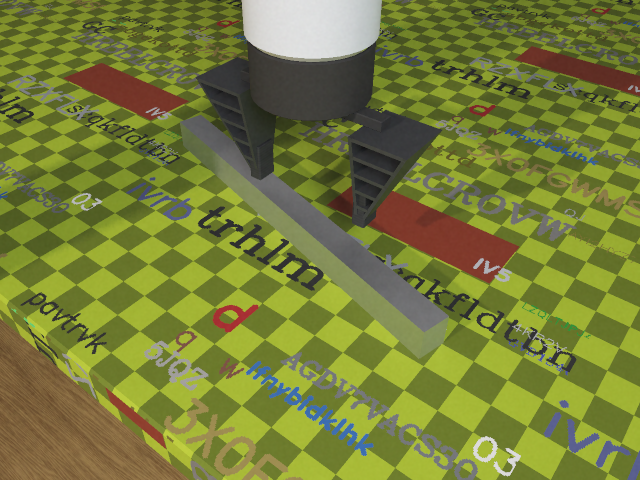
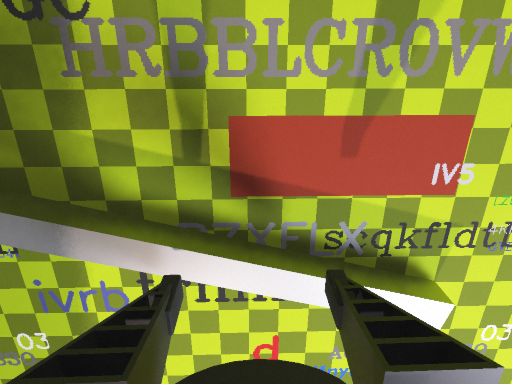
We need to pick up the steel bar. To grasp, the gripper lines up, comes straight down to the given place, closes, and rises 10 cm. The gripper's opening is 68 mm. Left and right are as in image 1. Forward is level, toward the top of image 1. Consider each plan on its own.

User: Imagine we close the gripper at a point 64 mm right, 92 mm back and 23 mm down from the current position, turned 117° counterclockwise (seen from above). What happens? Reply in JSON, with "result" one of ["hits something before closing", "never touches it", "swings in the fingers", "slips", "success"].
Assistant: {"result": "slips"}

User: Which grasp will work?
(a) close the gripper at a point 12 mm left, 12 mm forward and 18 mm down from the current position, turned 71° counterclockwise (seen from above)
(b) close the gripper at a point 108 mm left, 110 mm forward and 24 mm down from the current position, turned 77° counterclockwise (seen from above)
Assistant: (a)

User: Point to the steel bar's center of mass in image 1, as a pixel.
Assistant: [289, 213]

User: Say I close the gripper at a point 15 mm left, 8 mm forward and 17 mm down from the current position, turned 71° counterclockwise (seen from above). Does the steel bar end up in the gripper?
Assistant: Yes.

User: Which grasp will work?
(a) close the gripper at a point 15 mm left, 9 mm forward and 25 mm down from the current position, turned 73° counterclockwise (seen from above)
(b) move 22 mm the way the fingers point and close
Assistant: (a)

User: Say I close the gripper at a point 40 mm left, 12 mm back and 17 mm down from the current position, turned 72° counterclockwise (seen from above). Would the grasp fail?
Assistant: Yes

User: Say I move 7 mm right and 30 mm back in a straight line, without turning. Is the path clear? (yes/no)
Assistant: yes

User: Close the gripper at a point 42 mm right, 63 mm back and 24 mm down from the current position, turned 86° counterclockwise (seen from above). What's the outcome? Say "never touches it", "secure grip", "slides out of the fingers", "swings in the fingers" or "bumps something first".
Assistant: swings in the fingers

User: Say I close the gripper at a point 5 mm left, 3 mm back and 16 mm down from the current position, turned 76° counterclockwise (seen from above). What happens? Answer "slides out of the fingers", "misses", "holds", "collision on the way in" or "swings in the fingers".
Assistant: holds

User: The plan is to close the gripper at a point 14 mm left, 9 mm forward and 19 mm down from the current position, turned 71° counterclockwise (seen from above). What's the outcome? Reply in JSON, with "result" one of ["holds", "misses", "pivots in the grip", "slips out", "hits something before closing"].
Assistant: {"result": "holds"}

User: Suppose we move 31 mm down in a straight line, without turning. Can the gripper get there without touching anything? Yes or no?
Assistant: No

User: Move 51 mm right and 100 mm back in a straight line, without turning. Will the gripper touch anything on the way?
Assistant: No.

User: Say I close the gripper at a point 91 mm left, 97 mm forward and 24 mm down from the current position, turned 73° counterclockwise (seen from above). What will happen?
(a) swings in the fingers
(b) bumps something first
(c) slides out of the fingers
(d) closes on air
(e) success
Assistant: a

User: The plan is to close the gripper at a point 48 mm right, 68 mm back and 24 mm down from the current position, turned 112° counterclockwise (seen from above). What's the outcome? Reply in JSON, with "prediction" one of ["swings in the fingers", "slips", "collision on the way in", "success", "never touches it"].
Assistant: {"prediction": "swings in the fingers"}
